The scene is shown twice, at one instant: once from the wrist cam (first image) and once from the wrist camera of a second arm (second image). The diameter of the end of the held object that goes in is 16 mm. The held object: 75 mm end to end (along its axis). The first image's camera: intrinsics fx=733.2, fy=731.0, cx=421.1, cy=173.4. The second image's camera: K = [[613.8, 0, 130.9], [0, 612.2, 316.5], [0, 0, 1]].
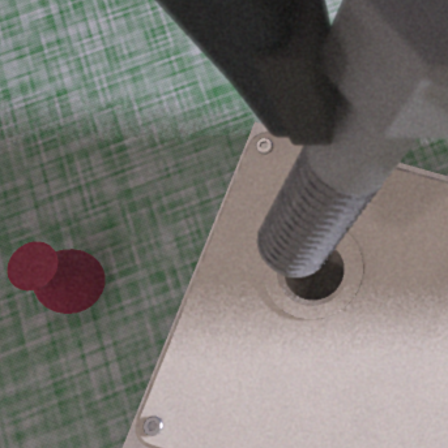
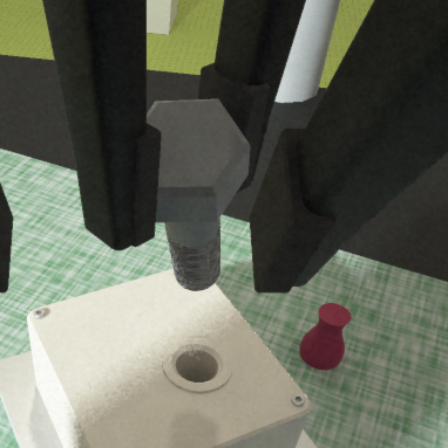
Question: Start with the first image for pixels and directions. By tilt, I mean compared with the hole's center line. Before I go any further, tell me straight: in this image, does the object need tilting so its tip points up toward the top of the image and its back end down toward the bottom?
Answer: Yes
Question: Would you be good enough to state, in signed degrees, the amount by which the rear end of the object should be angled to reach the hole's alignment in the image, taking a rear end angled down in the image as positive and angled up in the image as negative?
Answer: +13°
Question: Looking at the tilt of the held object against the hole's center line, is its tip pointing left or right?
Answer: left
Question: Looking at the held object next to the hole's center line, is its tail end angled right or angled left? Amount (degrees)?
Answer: right, 24°
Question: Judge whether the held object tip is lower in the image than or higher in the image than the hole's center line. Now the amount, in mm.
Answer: lower, 4 mm
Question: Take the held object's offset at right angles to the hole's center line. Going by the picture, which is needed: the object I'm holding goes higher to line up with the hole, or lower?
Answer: higher
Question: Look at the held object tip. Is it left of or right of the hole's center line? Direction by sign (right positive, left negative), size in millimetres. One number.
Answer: +2
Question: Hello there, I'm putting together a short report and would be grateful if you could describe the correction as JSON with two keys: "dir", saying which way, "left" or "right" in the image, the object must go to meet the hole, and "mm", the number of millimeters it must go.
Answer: {"dir": "left", "mm": 2}
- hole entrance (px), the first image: [313, 269]
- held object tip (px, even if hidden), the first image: [292, 245]
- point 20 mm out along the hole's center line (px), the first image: [302, 252]
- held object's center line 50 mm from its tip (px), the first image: [377, 111]
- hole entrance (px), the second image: [197, 363]
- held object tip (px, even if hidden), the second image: [197, 270]
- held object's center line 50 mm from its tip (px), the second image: [189, 198]
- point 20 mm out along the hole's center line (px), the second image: [202, 327]
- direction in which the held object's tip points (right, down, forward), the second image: [0.14, 0.30, 0.94]
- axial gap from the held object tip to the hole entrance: 46 mm
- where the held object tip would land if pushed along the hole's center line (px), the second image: [185, 359]
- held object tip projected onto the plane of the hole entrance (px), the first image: [320, 284]
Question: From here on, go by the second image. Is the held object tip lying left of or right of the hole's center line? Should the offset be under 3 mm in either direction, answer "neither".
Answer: left
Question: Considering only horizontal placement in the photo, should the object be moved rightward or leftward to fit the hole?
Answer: It should be moved rightward.
